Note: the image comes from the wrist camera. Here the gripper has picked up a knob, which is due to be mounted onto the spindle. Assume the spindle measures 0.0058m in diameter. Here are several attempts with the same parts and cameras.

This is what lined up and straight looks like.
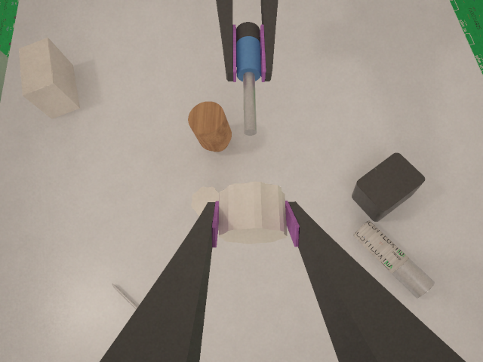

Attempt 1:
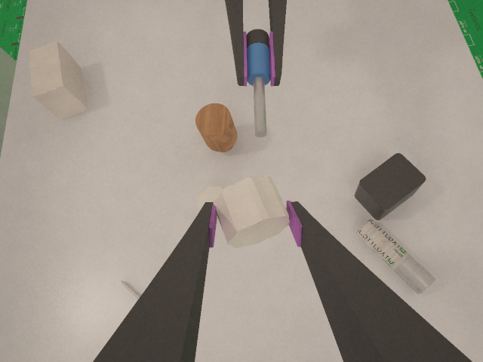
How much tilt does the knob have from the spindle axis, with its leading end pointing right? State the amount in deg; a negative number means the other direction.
-20
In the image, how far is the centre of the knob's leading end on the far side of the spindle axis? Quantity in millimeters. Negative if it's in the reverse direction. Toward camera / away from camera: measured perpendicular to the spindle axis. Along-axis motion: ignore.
-8.1
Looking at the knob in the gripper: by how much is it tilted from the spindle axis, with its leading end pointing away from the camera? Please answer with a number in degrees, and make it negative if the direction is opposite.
5

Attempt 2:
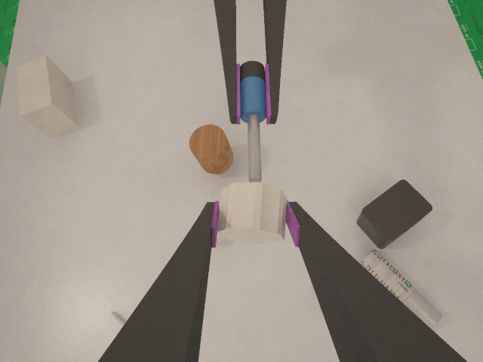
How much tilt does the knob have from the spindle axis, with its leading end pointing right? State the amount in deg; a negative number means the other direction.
6
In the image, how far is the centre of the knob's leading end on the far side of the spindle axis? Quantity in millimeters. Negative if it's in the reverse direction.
-1.7
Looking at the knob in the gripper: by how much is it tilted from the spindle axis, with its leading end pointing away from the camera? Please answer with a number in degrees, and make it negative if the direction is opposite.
0

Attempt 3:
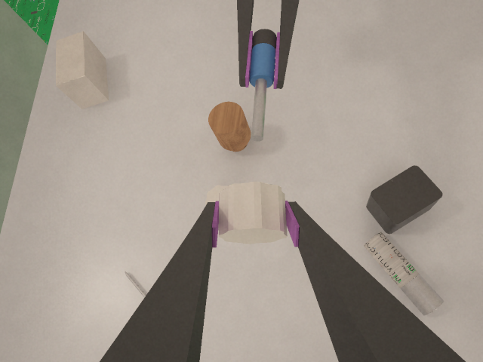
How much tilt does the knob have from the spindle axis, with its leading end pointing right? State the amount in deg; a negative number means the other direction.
-5
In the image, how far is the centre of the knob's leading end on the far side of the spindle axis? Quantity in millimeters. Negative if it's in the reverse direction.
-4.1
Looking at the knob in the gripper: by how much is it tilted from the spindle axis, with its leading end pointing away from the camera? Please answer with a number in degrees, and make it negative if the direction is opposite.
1

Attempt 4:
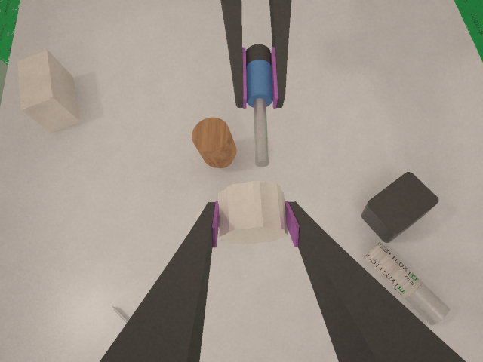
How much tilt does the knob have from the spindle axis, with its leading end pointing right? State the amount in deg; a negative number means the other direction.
-2
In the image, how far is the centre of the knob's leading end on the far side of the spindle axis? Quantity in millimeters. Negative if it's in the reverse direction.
4.1
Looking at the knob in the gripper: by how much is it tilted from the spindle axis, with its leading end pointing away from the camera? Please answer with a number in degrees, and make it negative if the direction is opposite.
0

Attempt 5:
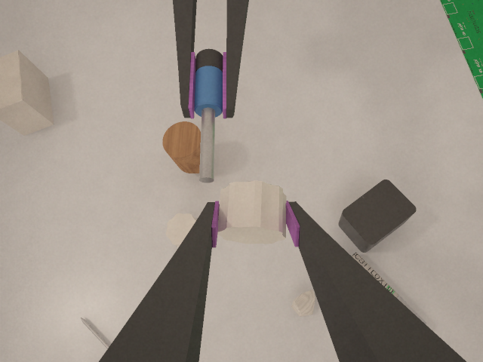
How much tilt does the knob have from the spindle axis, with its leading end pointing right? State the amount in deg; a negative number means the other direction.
4
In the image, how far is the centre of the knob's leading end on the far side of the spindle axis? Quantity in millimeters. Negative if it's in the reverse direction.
12.1
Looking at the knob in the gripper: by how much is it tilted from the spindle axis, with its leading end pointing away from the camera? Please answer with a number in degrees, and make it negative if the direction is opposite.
1

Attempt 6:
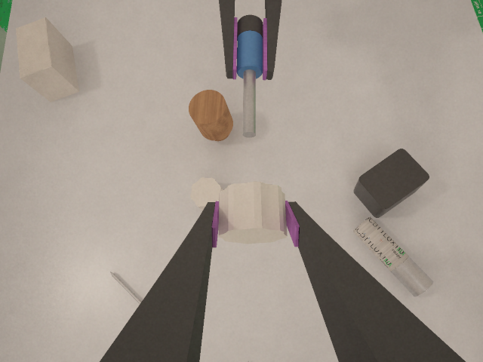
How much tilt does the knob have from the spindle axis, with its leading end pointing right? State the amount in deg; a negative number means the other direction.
-2
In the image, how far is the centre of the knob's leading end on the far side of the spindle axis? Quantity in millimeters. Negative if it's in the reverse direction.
3.7
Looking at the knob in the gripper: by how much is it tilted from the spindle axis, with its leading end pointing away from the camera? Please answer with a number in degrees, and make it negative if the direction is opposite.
3

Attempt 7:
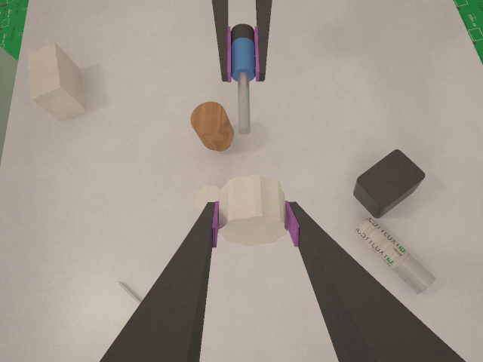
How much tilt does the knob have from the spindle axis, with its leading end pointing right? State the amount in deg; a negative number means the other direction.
-1
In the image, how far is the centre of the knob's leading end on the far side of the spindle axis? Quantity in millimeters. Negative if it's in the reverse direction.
-2.8
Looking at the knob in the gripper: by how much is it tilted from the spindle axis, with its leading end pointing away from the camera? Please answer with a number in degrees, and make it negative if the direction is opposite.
11
